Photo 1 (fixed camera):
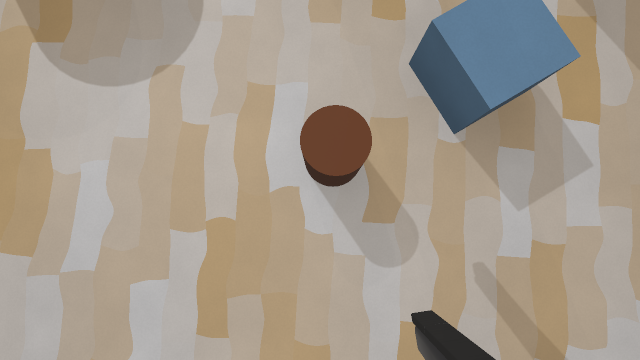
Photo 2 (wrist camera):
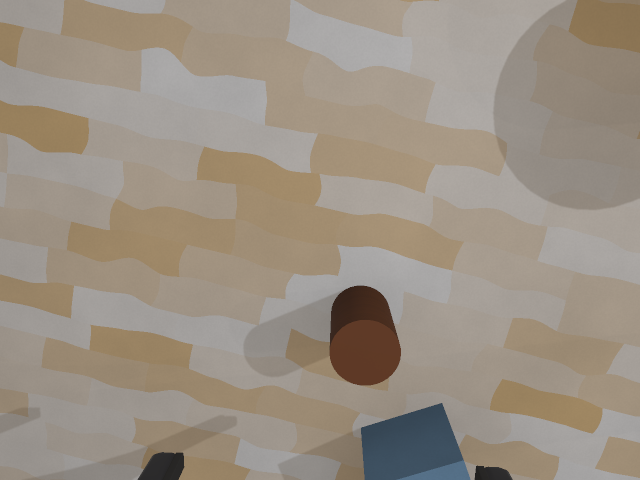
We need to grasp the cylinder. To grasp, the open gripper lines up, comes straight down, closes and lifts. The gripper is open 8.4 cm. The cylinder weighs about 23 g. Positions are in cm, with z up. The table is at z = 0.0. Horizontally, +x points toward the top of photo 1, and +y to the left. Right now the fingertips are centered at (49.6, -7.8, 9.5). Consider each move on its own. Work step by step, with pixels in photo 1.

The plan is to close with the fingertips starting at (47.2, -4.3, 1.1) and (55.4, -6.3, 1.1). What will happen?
Open fingertips: (280, 231) and (325, 59)
Their height above the table: 1.1 cm
Way in: clear.
The fingers overlap it by 3.1 cm from their tips.
They meet a corner or a slope.
That's too steep for friction to hold.
Answer: It slips out as the fingers close.

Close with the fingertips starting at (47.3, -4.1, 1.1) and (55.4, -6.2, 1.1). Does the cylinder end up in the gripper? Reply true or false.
Open fingertips: (277, 230) and (322, 58)
Their height above the table: 1.1 cm
Way in: clear.
The fingers overlap it by 3.1 cm from their tips.
They meet a corner or a slope.
That's too steep for friction to hold.
Answer: false

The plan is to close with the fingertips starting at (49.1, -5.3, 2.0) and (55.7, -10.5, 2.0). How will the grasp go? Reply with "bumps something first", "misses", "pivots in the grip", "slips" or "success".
Open fingertips: (302, 188) and (417, 44)
Their height above the table: 2.0 cm
Way in: a finger hits the cube at (435, 20).
Answer: bumps something first

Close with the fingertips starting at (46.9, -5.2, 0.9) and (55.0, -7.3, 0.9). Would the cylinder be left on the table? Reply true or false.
Open fingertips: (302, 239) and (345, 68)
Their height above the table: 0.9 cm
Way in: clear.
The fingers overlap it by 3.3 cm from their tips.
Width at the pads: 2.6 cm
Once gripped, the pads press on it about 10° from head-on.
Weight: about 23 g
Center of mass: (334, 150), 0.4 cm horizontally from the middle of where it's gripped
The pads can hold that.
Answer: false
